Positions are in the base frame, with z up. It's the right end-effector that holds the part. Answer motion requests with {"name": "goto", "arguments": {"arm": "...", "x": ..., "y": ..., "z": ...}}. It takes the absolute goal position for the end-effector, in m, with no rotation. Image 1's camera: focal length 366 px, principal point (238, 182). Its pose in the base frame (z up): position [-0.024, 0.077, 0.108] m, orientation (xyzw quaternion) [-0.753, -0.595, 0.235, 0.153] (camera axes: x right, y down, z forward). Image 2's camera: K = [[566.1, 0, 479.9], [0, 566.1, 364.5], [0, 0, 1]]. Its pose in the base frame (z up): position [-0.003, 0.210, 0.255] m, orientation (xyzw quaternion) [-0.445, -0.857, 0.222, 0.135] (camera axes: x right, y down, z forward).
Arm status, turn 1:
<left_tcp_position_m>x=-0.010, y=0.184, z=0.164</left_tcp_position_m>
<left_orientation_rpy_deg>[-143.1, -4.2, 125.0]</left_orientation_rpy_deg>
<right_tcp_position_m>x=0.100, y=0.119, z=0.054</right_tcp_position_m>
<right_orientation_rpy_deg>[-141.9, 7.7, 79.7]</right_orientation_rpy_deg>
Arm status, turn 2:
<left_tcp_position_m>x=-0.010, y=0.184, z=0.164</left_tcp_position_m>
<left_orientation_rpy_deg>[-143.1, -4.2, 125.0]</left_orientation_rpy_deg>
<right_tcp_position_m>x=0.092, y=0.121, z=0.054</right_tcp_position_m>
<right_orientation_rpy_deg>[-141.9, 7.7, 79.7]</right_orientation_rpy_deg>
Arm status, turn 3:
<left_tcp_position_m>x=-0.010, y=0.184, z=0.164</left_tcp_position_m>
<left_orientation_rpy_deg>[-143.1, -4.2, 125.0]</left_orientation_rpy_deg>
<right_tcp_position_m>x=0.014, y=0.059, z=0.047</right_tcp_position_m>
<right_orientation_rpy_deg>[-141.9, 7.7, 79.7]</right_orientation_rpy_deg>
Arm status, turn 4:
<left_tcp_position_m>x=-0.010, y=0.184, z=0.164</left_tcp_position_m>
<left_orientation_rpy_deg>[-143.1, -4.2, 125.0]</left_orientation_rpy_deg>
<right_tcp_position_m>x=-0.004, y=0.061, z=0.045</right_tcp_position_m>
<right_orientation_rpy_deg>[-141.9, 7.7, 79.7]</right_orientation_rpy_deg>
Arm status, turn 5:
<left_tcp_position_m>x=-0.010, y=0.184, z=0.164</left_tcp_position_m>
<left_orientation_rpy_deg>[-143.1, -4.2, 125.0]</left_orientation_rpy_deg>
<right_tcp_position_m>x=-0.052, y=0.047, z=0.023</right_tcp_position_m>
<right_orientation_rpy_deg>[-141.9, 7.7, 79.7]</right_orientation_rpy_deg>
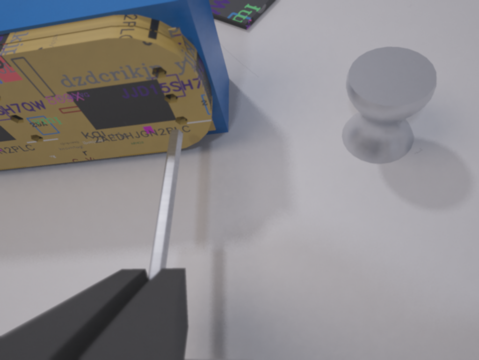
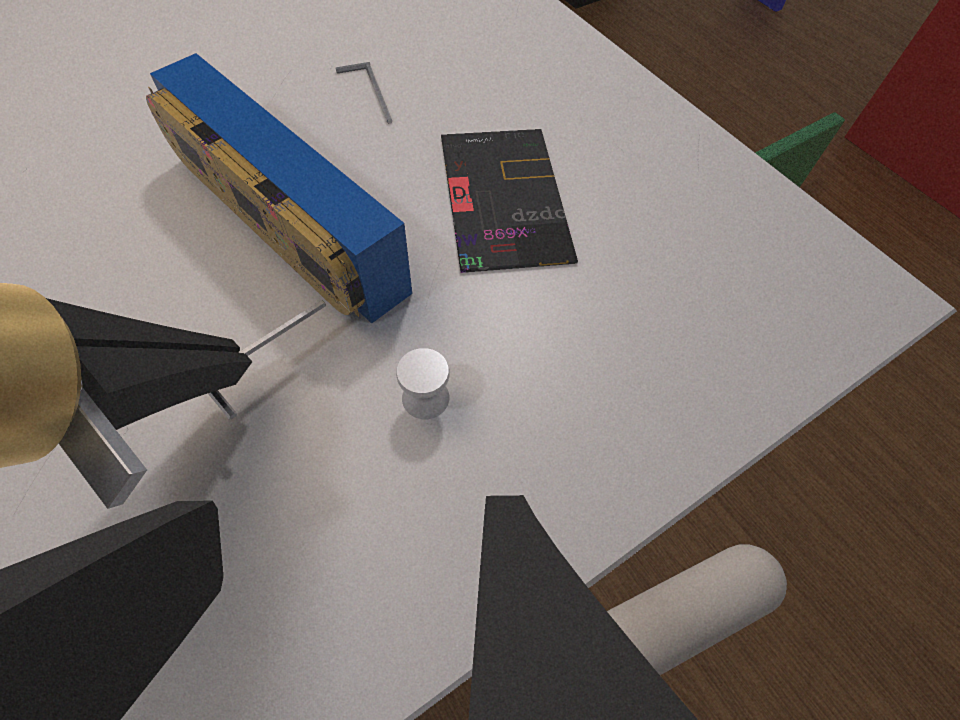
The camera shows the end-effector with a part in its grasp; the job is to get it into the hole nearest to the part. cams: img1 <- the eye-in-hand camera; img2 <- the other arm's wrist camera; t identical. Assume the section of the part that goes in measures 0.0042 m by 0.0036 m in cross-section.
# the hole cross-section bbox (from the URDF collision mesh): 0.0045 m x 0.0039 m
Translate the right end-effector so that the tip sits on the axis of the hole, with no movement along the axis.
{"name": "goto", "arguments": {"arm": "right", "x": -0.052, "y": 0.047, "z": 0.020}}
